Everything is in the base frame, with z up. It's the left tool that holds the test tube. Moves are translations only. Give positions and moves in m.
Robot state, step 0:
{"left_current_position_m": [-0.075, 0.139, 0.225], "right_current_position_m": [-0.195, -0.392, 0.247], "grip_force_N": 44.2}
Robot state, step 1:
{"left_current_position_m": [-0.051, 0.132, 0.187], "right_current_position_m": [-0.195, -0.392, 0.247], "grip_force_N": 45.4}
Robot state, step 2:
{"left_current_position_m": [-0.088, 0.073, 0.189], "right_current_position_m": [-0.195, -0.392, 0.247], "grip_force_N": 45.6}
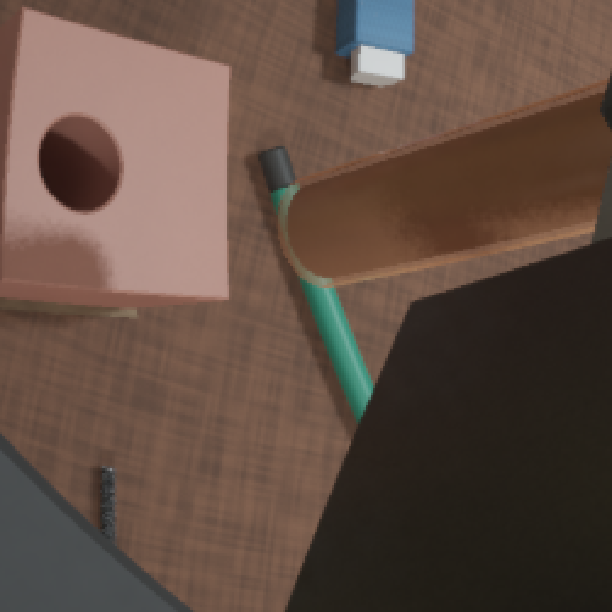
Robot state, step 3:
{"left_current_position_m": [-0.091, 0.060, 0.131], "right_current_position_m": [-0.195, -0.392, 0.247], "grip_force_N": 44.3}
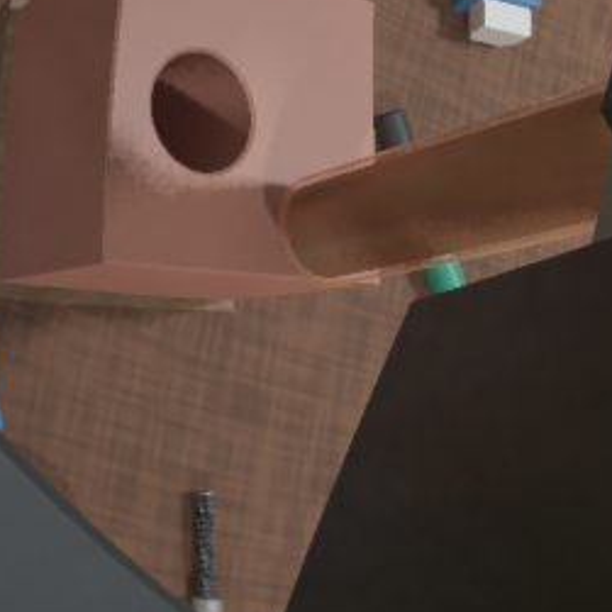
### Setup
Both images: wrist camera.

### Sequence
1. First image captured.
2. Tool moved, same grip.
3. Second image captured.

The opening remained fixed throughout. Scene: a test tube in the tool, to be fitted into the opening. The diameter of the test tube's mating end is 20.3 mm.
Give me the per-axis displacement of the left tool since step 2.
[-0.003, -0.013, -0.058]
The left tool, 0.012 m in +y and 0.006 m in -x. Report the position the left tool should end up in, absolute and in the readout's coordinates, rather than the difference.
[-0.097, 0.072, 0.131]
